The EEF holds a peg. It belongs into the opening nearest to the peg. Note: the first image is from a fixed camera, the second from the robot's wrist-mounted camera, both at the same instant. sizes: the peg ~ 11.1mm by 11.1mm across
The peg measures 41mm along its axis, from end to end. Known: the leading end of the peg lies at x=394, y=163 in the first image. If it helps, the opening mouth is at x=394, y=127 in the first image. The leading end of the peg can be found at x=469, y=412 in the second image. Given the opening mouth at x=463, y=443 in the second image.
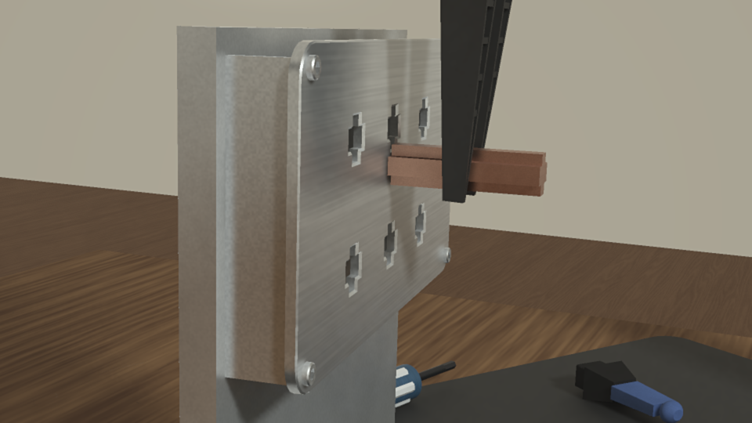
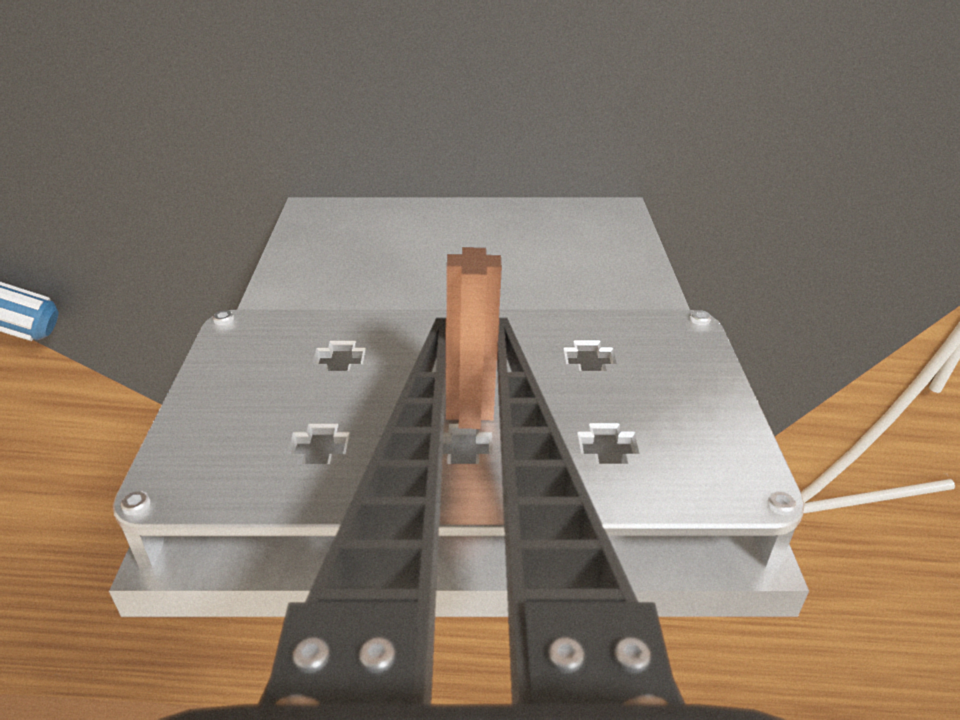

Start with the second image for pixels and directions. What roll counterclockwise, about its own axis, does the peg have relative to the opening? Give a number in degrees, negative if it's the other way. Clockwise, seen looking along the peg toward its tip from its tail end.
0

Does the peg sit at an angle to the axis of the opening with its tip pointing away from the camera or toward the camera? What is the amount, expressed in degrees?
0°

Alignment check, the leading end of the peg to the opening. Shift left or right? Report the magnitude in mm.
1.4 mm left

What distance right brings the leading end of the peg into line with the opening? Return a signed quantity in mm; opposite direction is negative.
-1.4

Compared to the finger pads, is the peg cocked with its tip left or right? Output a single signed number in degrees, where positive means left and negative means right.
1

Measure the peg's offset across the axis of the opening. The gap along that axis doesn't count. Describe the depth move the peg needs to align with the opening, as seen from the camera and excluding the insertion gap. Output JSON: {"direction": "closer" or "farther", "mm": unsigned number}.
{"direction": "closer", "mm": 9.6}

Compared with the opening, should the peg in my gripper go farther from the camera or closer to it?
It should go closer to the camera.

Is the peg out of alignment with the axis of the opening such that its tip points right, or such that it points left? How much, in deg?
1° left

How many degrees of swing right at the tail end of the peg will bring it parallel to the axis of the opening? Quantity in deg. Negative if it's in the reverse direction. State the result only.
-1
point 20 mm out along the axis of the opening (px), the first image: x=466, y=131
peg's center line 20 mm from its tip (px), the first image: x=465, y=168
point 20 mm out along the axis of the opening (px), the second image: x=462, y=373
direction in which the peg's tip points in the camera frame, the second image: [-0.02, 0.80, 0.60]
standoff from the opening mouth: 0.6 mm
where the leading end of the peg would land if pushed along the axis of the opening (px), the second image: x=469, y=414
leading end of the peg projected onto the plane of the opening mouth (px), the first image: x=391, y=163

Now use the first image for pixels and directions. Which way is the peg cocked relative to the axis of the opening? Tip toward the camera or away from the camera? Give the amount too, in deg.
1° away
